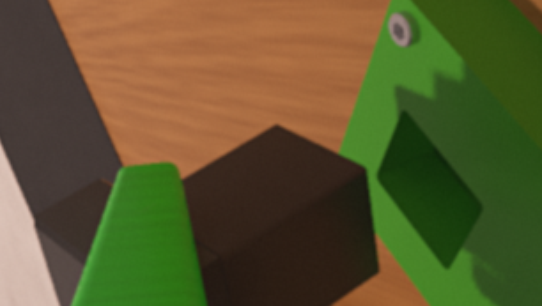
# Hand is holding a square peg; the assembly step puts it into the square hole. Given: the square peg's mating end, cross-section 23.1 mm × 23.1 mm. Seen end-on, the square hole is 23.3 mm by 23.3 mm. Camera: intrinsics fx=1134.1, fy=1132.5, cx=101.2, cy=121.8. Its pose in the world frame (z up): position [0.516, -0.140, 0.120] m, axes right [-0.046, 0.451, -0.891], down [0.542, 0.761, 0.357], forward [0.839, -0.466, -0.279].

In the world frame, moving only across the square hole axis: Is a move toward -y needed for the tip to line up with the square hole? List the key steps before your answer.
Move toward the bottom of the picture ≈ 6.3 mm, along [0.34, 0.94, 0.00]
Move away from the viewer ≈ 2.5 mm, along [0.94, -0.34, 0.00]
y: 6.3 × 0.94 + 2.5 × -0.34 = 5.1 mm
So: No
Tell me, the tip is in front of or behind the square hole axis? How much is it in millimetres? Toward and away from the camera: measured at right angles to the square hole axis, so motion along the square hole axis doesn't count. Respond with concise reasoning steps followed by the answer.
Tip at [329, 195], square hole at [425, 191]
Gap along the axis ≈ 18.7 mm
Pushed straight in, it lands at [416, 156]
Its miss has a component of 6.9 px toward the viewer
Scale that way ≈ 2.81 px/mm
Offset = 6.9 / 2.81 = 2.5 mm
So: In front, 2.5 mm
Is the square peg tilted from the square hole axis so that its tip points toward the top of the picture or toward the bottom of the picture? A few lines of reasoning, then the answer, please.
Tip at [329, 195]
20 mm back along its center line: [242, 251]
If it were straight, that would be at [231, 239]
The difference has a component of 14.8 px toward the bottom of the picture
At about 5.95 px/mm, that's 14.8 / 5.95 = 2.5 mm
Its rear end leans asin(2.5 / 20) = 7° that way, so its tip points toward the top of the picture
So: Up
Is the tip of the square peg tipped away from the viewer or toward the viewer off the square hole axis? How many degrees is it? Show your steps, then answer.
If it were straight, the square peg would be seen about 65° from end-on
It's seen about 60° from end-on
Its rear end leans 65 - 60 = 5° toward the viewer, so its tip points away from the viewer
So: Away, 5°
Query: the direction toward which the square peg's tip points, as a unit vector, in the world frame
[0.04, -0.15, -0.99]
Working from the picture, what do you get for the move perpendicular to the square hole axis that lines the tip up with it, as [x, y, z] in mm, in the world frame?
[4.4, 5.1, 0.0]
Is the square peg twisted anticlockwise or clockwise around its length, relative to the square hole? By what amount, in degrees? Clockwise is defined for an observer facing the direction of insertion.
Anticlockwise, 28°
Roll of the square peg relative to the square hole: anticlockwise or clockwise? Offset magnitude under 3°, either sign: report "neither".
Anticlockwise
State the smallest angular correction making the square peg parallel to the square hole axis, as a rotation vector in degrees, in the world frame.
[8, 2, 0]
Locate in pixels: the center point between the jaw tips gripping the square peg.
[166, 272]
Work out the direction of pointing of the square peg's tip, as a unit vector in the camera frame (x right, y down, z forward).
[0.81, -0.44, 0.38]
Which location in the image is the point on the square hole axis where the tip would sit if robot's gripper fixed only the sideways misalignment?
[339, 230]
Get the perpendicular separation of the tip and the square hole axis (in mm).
6.8 mm
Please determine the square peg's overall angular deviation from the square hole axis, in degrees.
9°
